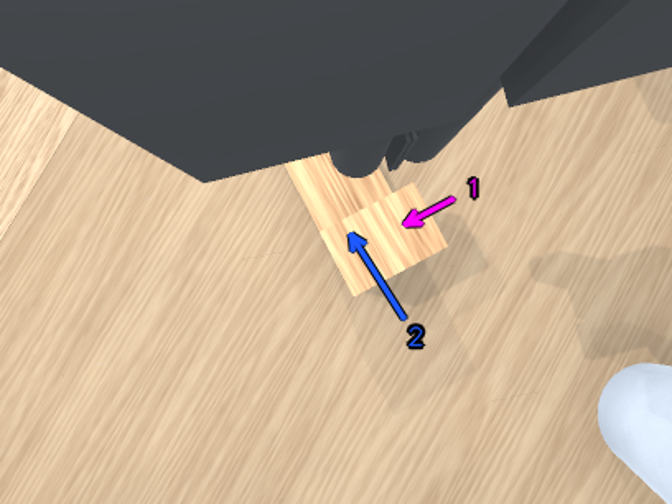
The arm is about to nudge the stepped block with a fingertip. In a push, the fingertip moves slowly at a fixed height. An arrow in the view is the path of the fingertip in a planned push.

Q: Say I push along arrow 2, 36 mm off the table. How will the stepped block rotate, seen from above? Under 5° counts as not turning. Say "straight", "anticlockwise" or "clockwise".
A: clockwise

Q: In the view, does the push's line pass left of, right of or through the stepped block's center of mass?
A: Left of it

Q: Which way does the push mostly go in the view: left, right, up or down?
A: up

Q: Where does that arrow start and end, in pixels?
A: From [403, 318] to [351, 235]
